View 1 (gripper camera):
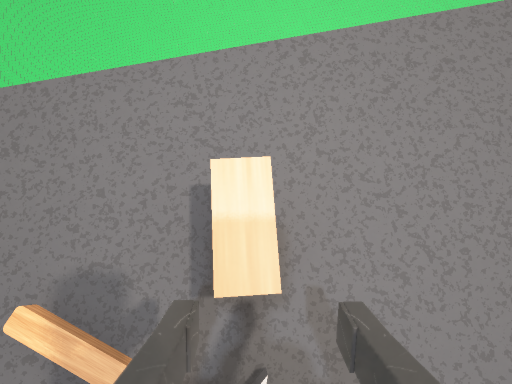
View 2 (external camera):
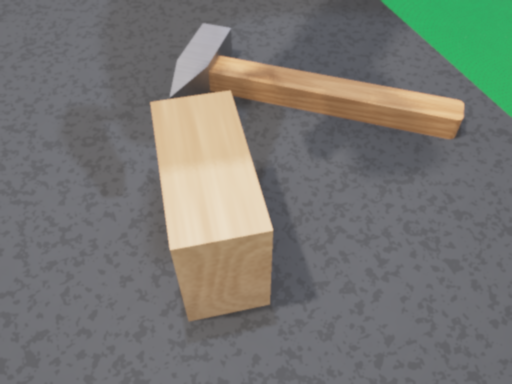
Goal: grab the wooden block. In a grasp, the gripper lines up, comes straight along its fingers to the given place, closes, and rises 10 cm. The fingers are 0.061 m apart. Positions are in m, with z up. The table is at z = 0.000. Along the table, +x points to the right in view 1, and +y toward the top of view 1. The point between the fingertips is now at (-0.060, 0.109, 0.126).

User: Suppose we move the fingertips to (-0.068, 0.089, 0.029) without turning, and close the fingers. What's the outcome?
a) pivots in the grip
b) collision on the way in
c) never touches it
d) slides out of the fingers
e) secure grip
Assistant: c

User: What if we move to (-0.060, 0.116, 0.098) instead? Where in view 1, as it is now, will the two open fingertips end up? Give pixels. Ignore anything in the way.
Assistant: (207, 301) and (321, 302)

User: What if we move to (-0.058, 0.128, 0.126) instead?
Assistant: (203, 276) and (336, 277)
